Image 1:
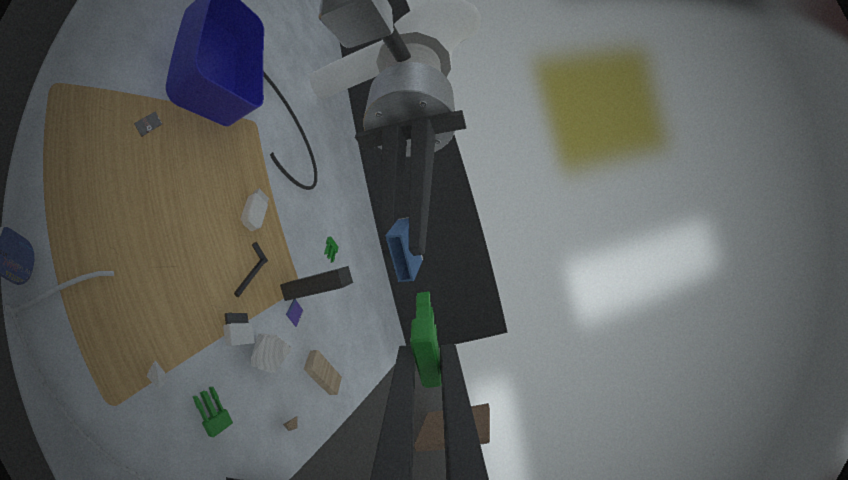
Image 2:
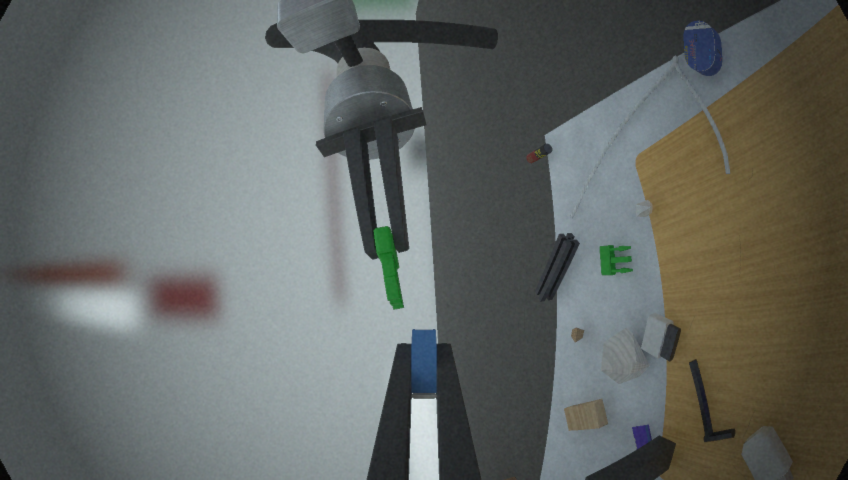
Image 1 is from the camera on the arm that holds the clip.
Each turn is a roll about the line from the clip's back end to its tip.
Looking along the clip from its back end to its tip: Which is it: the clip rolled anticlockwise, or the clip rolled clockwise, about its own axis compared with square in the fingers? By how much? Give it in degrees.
Anticlockwise, 9°
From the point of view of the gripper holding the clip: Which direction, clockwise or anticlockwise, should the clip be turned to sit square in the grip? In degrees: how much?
Clockwise, 9°
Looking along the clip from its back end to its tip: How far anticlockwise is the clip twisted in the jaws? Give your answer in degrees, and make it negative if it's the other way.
9
